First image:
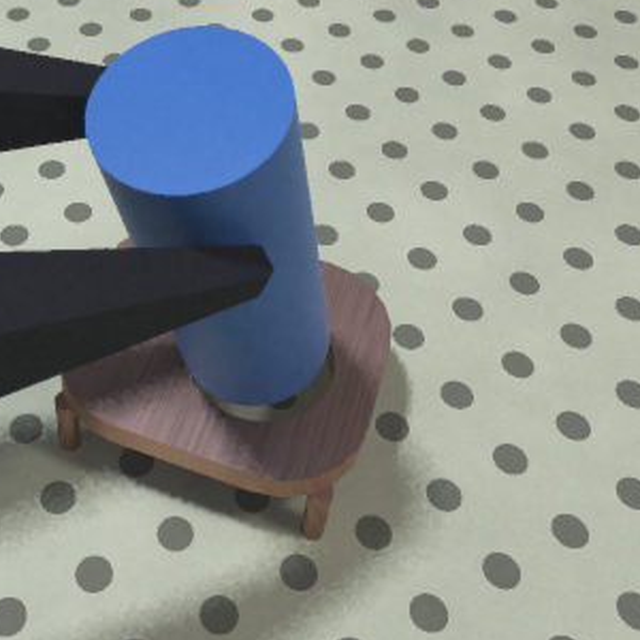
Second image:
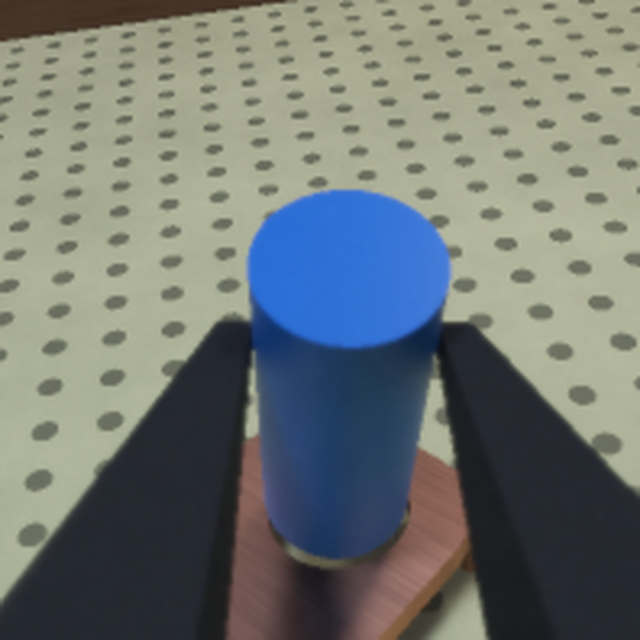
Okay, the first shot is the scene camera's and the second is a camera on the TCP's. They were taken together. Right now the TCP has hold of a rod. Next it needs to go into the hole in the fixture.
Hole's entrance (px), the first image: [260, 356]
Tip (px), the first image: [254, 335]
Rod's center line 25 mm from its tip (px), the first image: [238, 278]
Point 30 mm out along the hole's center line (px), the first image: [272, 267]
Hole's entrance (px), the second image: [338, 509]
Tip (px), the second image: [335, 490]
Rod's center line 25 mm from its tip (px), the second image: [338, 434]
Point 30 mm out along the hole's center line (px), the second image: [327, 414]
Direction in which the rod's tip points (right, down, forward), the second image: [0.00, 0.60, 0.80]
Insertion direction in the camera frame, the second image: [0.09, 0.78, 0.62]
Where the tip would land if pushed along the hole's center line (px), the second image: [338, 516]
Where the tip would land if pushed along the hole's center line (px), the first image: [251, 358]

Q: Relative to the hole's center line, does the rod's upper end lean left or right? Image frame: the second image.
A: Right

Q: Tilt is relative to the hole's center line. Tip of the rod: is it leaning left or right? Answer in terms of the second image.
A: Left.

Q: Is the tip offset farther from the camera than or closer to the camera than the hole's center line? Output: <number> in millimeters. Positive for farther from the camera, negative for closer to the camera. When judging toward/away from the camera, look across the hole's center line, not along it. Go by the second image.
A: -2

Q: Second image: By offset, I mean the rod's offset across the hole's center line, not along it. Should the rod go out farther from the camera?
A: Yes

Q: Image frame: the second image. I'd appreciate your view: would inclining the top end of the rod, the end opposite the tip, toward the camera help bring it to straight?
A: No

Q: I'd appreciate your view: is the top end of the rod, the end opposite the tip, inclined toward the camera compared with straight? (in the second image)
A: Yes

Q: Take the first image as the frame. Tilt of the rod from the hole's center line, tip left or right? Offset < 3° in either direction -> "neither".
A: Right

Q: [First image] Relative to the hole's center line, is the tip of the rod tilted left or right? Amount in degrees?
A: 10° right

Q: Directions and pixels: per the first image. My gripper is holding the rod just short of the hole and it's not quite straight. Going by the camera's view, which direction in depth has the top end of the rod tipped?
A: Toward the camera

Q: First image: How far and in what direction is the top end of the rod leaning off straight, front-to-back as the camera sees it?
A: 12° toward the camera

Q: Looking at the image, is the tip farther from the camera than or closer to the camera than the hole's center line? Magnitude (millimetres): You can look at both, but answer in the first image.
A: 1 mm closer
